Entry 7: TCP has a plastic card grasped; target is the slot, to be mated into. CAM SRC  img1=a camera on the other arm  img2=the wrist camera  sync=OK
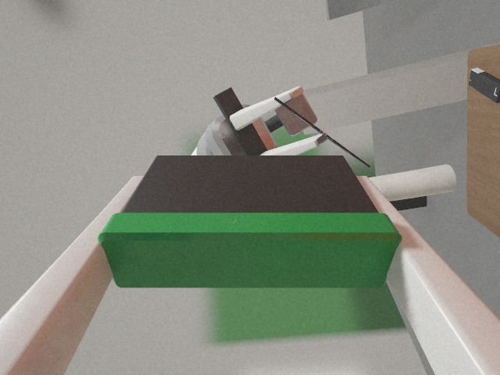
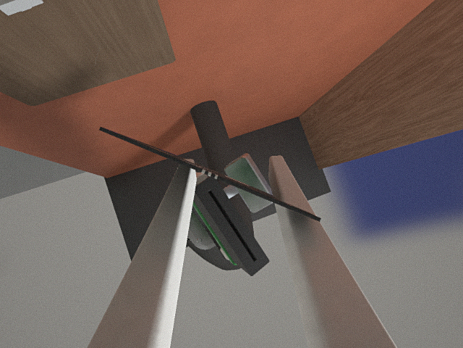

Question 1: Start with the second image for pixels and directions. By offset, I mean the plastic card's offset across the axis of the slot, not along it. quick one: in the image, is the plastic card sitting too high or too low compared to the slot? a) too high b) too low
a
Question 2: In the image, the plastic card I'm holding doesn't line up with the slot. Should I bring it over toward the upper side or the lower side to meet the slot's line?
lower
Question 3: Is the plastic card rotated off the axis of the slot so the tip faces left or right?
right
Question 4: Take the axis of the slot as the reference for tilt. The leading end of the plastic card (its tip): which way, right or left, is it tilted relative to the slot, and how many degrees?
Right, 16°
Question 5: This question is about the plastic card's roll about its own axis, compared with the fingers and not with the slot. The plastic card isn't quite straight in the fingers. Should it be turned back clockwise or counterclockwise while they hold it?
It should be turned back counterclockwise, 25 degrees.
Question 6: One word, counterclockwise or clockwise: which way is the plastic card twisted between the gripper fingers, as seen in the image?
clockwise
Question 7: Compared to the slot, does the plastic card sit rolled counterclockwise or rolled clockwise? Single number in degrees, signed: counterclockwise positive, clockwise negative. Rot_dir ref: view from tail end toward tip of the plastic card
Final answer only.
34
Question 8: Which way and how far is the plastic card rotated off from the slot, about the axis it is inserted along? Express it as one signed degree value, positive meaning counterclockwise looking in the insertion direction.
+34°
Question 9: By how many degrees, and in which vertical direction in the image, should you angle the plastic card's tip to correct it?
5° down
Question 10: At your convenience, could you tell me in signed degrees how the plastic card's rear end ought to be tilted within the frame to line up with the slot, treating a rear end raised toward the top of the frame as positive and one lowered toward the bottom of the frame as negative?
+5°
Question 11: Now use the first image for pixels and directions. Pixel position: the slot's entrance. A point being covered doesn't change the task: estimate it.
(249, 174)
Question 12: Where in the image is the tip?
(323, 132)
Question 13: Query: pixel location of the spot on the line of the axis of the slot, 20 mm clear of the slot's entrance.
(249, 152)
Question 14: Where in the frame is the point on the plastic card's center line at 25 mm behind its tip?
(315, 128)
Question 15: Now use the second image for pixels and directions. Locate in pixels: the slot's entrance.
(232, 226)
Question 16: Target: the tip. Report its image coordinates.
(222, 175)
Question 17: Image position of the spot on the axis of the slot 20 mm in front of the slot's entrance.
(242, 229)
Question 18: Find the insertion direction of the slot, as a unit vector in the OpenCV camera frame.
[-0.27, 0.09, 0.96]
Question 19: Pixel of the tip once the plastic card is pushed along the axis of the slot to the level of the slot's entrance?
(212, 178)
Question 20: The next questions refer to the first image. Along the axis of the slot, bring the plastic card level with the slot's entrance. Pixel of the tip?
(339, 160)
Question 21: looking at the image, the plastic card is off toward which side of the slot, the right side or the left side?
the right side
